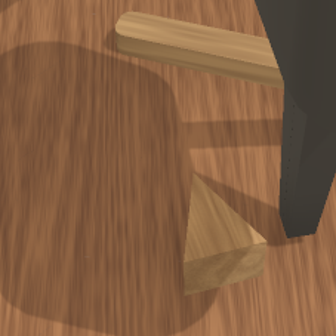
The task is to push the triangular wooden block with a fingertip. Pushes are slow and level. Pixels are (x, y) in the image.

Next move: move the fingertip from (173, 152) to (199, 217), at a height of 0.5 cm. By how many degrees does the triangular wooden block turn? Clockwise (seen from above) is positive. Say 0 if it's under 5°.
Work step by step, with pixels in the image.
In the image, it goes mostly down.
The center of mass is at (213, 242). Projected to the push's height, it's at (213, 251).
The push's line passes through the center of mass.
Pushing down, through the center of mass, slides it with almost no turn.
Answer: 0
